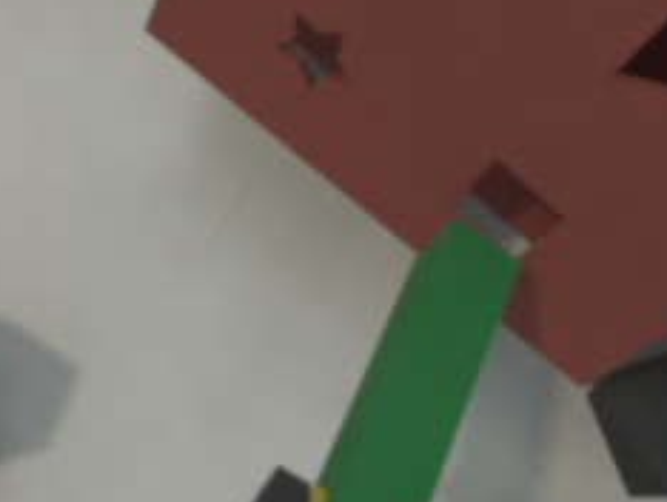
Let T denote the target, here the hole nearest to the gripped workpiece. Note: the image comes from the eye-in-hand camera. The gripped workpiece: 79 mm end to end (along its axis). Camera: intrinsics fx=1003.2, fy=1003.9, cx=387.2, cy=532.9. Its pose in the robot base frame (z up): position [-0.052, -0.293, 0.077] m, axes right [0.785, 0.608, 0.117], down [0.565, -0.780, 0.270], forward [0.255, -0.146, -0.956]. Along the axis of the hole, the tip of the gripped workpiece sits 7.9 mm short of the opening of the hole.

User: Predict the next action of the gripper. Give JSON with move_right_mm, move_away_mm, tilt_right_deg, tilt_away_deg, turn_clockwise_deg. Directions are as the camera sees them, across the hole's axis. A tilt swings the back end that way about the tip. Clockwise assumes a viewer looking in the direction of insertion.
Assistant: {"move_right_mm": 1.8, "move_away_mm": -3.8, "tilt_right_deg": -6, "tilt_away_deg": -1, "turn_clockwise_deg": 0}

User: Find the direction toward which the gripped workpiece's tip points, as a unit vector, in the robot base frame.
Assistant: [-0.10, 0.78, -0.61]

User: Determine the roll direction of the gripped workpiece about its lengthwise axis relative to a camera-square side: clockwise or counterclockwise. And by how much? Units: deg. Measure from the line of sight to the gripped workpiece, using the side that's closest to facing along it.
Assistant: clockwise, 18°

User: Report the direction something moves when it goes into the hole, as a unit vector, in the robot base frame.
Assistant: [0.00, 0.79, -0.62]
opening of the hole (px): (505, 216)
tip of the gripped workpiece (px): (467, 259)
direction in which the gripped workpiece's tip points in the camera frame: [0.33, -0.83, 0.45]
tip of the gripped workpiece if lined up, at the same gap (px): (486, 249)
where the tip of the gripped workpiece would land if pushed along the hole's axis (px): (485, 226)
